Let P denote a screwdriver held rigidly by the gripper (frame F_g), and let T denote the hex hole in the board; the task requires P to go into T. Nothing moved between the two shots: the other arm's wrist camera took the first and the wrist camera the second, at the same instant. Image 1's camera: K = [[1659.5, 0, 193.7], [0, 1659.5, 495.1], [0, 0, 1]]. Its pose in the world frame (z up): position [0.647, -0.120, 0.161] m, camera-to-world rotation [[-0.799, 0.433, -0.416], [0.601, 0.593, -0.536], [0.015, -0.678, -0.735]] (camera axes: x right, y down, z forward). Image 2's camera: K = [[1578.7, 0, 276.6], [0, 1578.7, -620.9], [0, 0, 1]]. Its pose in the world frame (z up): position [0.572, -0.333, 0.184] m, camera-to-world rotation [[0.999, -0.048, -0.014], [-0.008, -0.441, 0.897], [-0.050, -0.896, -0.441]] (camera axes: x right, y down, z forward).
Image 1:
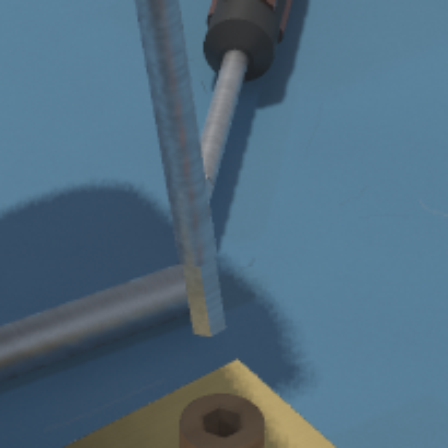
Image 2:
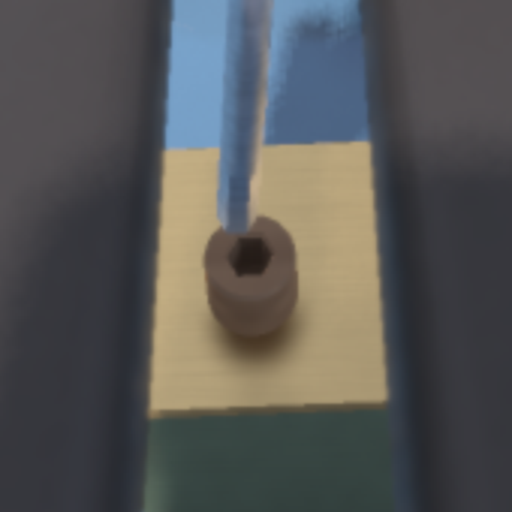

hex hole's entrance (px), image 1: [222, 420]
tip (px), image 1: [209, 326]
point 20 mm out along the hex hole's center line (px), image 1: [227, 285]
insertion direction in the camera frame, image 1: [-0.01, 0.68, 0.73]
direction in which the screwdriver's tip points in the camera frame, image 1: [0.13, 0.69, 0.71]
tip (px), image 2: [236, 216]
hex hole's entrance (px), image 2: [249, 254]
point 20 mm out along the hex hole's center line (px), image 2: [238, 124]
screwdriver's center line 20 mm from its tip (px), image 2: [244, 97]
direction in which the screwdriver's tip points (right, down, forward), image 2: [-0.05, 0.84, 0.53]
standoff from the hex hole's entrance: 11.2 mm
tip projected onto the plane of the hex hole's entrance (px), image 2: [243, 288]
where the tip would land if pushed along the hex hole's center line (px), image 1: [206, 399]
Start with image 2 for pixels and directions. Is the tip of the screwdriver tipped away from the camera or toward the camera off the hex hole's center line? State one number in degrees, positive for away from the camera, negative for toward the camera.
7
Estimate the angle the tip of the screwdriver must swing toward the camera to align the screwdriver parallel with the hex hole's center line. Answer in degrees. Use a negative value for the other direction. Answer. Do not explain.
7
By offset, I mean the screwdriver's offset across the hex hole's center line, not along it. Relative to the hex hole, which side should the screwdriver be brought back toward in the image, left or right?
Right
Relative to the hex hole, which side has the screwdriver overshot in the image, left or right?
Left
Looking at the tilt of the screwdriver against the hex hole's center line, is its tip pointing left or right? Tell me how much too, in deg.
5° left
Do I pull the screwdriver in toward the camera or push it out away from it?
Push it out away from the camera, 3.7 mm.
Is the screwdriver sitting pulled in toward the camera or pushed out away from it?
Pulled in toward the camera, 3.7 mm.
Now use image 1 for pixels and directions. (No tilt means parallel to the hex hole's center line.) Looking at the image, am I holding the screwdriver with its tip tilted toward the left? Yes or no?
No
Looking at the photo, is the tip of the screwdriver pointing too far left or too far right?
It's pointing too far right.
